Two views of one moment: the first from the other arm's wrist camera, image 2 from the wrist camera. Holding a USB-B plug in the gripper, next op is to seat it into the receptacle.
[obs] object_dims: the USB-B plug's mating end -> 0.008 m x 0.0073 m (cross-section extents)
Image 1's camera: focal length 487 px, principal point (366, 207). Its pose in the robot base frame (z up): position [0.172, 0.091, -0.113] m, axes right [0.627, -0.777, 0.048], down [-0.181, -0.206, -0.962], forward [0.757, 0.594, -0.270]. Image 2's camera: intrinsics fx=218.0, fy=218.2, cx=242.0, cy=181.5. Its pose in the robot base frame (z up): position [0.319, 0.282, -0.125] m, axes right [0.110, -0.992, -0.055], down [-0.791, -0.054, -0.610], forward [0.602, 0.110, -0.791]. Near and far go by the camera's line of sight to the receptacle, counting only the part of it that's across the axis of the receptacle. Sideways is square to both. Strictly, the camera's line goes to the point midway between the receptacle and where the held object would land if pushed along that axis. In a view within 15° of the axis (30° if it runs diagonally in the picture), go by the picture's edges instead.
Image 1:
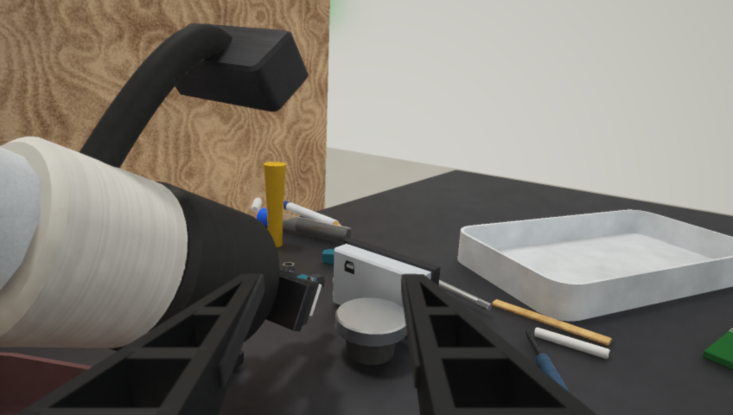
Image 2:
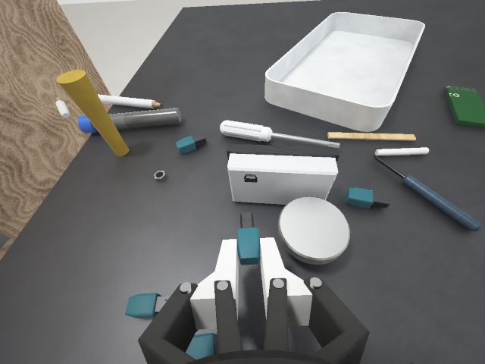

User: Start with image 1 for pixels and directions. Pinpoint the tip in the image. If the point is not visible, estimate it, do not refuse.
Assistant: (319, 279)
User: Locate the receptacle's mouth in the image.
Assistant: (349, 267)
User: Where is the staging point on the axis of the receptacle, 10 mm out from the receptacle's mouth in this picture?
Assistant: (339, 271)
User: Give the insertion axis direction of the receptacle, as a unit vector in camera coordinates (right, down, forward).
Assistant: [0.63, -0.18, 0.76]
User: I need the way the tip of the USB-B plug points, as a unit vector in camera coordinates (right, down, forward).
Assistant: [0.48, -0.10, 0.87]
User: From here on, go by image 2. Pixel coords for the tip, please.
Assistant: (246, 215)
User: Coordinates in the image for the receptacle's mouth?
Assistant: (250, 178)
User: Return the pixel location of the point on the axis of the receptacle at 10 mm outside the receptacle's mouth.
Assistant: (249, 189)
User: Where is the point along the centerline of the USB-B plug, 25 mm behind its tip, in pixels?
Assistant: (249, 253)
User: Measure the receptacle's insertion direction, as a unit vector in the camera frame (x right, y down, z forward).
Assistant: [0.11, -0.79, 0.60]
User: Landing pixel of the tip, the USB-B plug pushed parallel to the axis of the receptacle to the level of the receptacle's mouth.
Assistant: (250, 178)
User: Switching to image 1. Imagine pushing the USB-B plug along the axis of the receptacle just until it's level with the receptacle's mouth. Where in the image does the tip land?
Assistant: (349, 267)
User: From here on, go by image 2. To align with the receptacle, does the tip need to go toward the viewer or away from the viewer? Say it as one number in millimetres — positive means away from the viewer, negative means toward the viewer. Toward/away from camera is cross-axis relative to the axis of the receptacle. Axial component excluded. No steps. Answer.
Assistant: -0.1
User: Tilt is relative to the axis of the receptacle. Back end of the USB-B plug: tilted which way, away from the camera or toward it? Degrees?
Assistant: Toward the camera, 8°
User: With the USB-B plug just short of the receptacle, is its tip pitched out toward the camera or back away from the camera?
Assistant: Back away from the camera
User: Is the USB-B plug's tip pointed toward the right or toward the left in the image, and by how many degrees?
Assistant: Toward the left, 9°
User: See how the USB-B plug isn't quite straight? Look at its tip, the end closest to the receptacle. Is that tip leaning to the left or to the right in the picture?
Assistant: Left
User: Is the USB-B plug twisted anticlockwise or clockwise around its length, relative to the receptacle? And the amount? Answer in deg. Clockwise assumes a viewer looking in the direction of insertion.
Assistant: 0°
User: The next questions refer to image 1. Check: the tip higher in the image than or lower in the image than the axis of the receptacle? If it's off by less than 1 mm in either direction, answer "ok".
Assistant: ok
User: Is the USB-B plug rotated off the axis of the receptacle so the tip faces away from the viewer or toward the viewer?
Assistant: away
